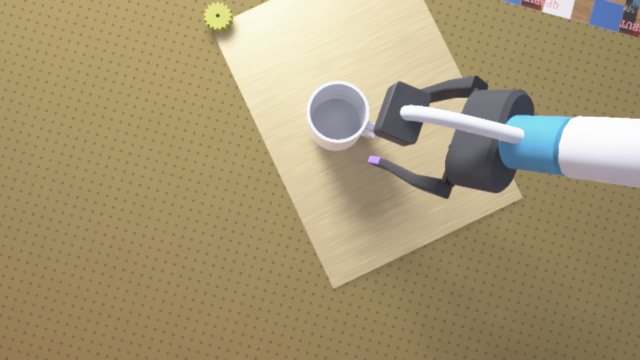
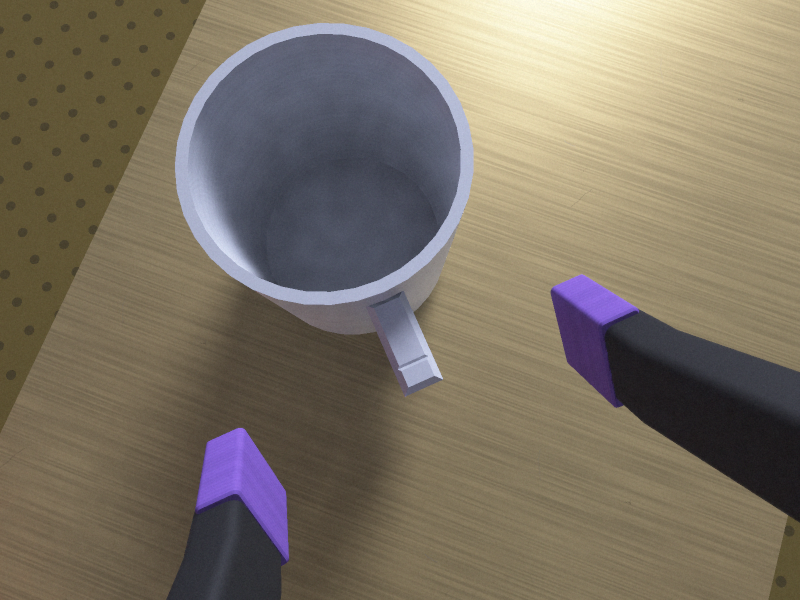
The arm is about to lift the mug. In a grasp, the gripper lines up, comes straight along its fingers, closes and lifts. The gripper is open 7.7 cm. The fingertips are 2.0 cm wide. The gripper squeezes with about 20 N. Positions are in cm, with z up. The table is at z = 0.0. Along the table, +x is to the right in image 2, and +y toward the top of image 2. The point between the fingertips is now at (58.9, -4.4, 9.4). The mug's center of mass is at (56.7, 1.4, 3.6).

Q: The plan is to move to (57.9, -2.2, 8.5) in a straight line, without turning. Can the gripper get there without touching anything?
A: Yes
